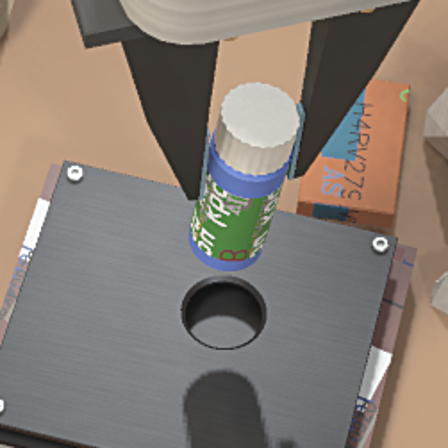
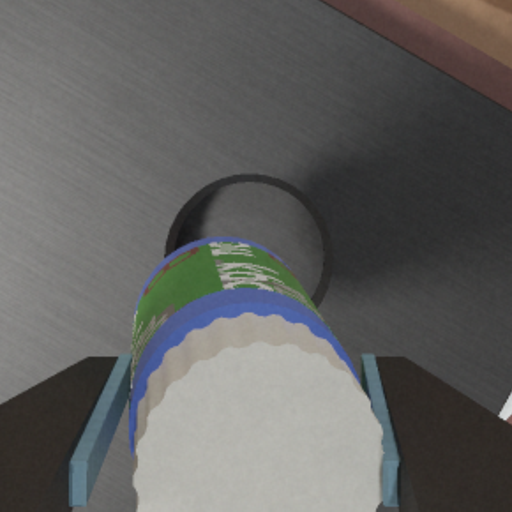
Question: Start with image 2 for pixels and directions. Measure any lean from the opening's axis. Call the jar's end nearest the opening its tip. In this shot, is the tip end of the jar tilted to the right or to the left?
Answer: It's tilted to the left.
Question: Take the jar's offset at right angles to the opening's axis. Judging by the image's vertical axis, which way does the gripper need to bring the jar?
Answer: Up
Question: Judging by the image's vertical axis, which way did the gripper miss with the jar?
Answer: Down
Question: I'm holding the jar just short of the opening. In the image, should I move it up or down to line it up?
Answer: up
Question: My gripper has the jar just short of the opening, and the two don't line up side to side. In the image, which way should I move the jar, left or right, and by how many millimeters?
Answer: Right, 2.6 mm
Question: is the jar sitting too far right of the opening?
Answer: no
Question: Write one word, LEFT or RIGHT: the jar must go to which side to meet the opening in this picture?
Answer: RIGHT
